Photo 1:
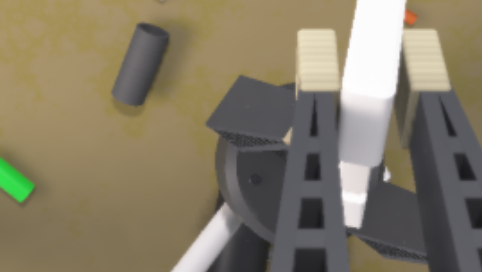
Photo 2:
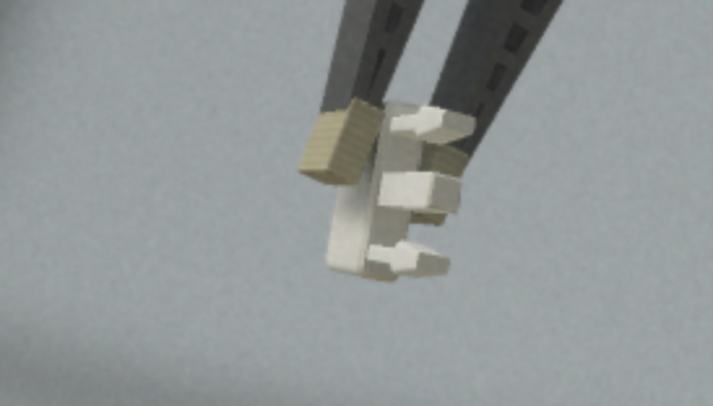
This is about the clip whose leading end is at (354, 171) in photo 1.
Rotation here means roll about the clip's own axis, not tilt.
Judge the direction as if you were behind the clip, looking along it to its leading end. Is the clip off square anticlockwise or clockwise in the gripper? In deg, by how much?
clockwise, 12°
